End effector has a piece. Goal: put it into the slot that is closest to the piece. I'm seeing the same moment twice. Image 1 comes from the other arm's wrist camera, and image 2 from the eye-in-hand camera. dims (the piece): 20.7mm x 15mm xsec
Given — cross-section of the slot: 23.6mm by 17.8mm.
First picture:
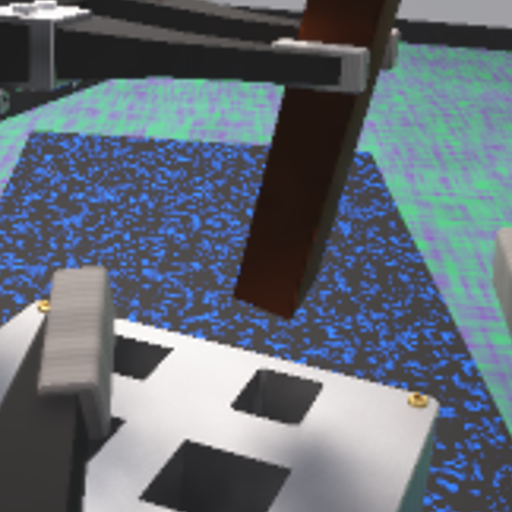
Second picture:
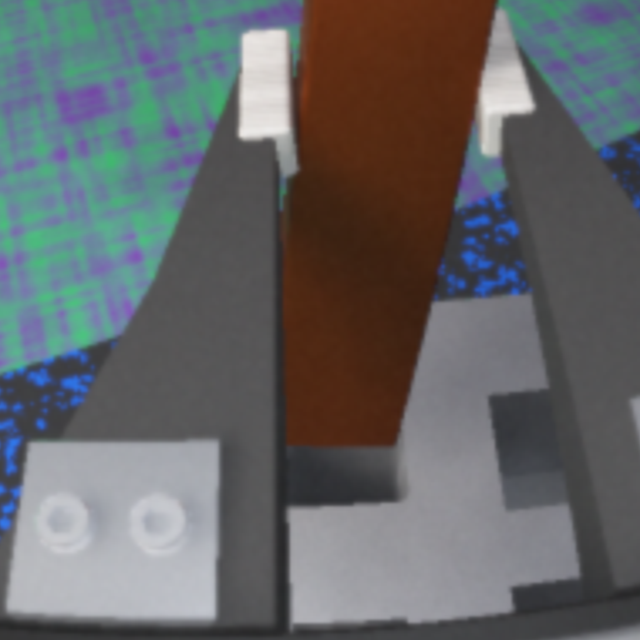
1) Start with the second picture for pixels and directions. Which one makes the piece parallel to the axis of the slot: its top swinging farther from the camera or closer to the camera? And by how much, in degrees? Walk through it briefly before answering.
If it were straight, the piece would be seen about 29° from end-on
It's seen about 40° from end-on
Its top leans 40 - 29 = 11° farther from the camera, so its bottom points closer to the camera
Final answer: 11° closer
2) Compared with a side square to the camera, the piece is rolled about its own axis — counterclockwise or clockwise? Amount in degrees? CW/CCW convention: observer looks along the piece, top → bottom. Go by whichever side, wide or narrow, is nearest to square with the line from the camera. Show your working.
Across its bottom, its midline runs from (264, 410) to (392, 414)
Square to the camera, that would run from (265, 402) to (392, 422)
So it's rolled about 10° counterclockwise
Final answer: 10° counterclockwise
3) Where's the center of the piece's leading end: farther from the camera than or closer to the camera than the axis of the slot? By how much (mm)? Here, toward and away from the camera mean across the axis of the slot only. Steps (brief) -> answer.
The second picture: bottom at (329, 412), slot at (343, 463)
The first picture: bottom at (275, 287), slot at (278, 395)
Let g be the gap along the axis, d the offset away from the second picture's camera, and s the offset to the right in the second picture
s ≈ -1.8 mm
In the second picture it looks 8.6 mm out along the axis: 0.44 g + 0.9 d + 0.01 s = 8.6
In the first picture it looks 25.4 mm out along the axis: 0.87 g - 0.12 d - 0.49 s = 25.4
Solving: g = 27.6 mm, d = -3.9 mm
Final answer: 3.9 mm closer
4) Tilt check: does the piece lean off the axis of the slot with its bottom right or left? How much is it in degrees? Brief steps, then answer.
Bottom at (329, 412)
50 mm back along its center line: (370, 163)
If it were straight, that would be at (312, 212)
The difference has a component of 63.7 px right
At about 7.99 px/mm, that's 63.7 / 7.99 = 8.0 mm
Its top leans asin(8.0 / 50) = 9° that way, so its bottom points left
Final answer: 9° left
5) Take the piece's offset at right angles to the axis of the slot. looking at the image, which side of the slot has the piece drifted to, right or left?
left
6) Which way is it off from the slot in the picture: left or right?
Left
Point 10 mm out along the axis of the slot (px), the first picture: (282, 359)
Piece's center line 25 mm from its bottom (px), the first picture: (299, 201)
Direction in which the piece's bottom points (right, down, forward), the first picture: [-0.18, 0.80, 0.57]
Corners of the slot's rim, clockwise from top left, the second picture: (280, 426), (402, 419), (409, 501), (280, 508)
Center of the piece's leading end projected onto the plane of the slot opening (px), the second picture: (334, 483)
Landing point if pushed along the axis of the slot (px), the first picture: (264, 388)
